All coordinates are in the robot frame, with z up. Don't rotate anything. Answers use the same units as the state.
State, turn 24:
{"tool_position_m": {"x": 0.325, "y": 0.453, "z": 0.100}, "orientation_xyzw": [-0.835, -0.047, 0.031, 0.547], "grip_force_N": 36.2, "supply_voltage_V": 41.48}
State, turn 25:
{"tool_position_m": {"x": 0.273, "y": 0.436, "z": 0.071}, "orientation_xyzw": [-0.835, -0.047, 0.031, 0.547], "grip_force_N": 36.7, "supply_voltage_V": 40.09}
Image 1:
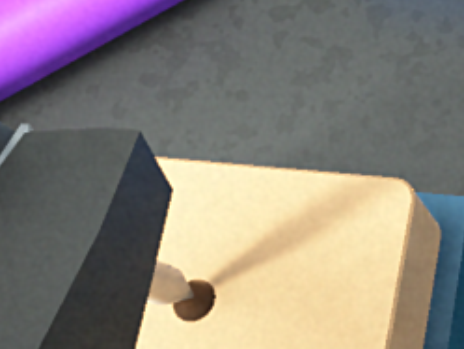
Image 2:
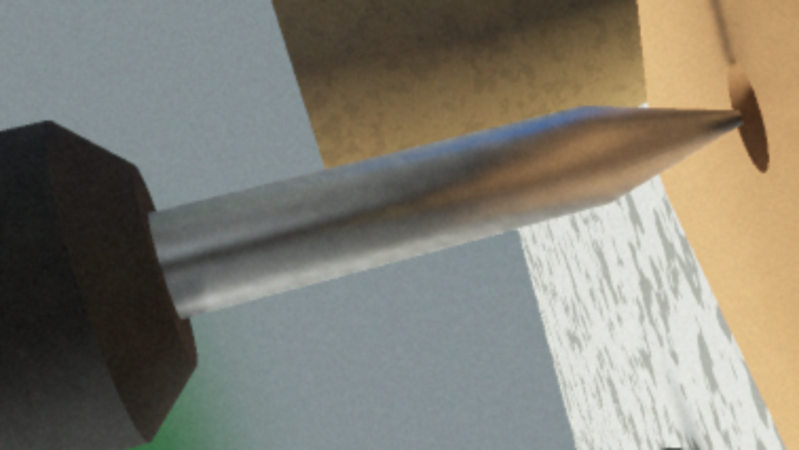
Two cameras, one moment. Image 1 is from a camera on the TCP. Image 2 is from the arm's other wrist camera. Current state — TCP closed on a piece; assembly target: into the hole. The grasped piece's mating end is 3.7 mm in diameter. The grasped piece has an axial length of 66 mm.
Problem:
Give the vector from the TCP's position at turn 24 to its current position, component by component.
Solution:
{"x": -0.052, "y": -0.017, "z": -0.029}
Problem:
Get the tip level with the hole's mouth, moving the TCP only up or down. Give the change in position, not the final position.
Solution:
{"x": 0.000, "y": 0.000, "z": 0.000}
